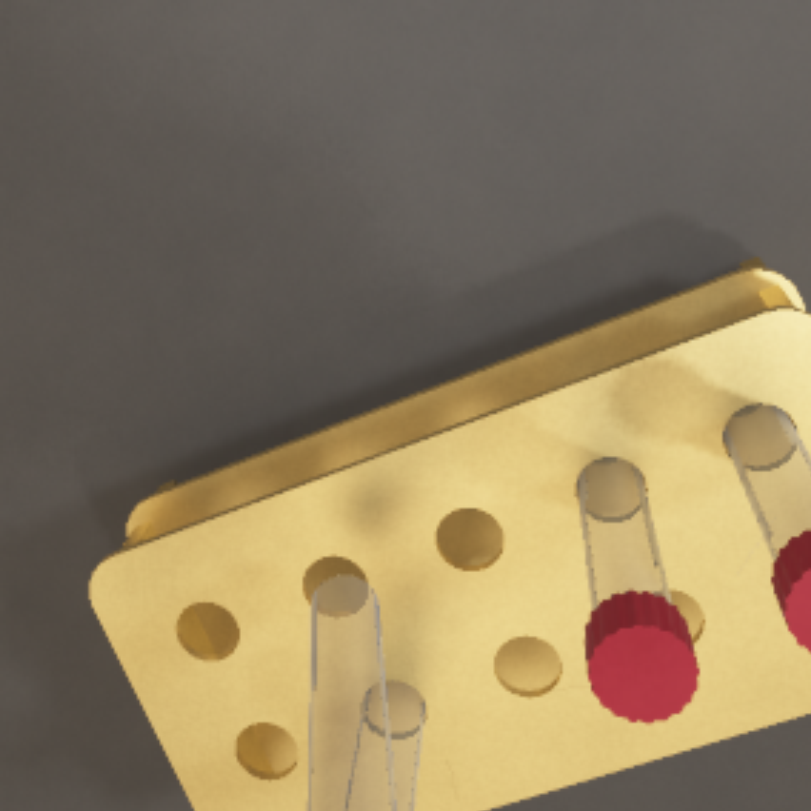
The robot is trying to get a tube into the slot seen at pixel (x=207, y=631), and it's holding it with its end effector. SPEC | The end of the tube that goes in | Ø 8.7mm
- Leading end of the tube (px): [344, 603]
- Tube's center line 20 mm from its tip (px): [347, 685]
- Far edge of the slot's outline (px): [198, 659]
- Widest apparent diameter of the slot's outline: 65 px
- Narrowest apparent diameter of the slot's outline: 58 px
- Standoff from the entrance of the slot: 15.6 mm
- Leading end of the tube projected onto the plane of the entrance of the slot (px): [357, 551]
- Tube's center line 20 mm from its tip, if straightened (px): [324, 685]
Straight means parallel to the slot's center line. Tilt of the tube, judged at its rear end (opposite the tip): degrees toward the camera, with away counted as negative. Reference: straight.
3°
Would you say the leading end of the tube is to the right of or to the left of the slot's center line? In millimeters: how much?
16.2 mm right
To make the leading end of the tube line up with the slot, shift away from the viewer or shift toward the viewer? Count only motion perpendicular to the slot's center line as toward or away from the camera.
Away
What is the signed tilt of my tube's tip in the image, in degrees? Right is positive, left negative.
-7°
